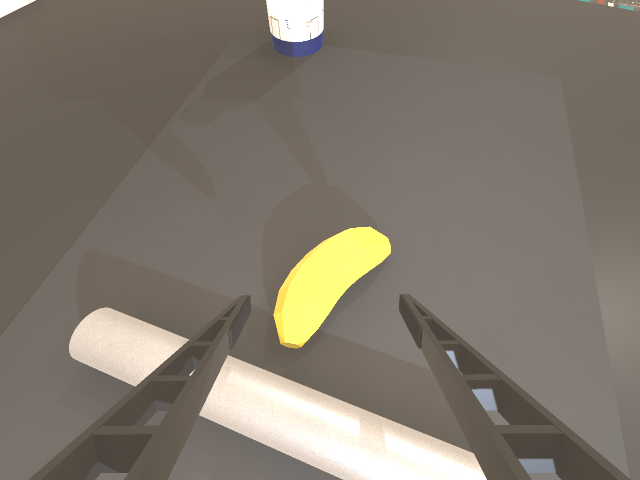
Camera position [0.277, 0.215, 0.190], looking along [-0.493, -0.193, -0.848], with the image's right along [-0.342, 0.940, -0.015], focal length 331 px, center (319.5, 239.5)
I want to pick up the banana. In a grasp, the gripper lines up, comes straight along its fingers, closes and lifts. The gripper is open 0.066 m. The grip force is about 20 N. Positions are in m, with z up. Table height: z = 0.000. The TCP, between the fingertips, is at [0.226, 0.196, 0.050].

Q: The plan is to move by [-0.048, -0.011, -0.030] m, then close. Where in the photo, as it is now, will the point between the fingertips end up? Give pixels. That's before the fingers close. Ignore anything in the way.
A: [334, 244]

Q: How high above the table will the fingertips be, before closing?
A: 0.020 m

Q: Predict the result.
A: It slips out of the fingers as they lift.

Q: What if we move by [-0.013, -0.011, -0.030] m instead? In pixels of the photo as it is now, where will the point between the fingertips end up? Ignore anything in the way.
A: [313, 295]

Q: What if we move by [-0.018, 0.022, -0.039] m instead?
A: [372, 313]

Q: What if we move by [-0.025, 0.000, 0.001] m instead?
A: [342, 255]
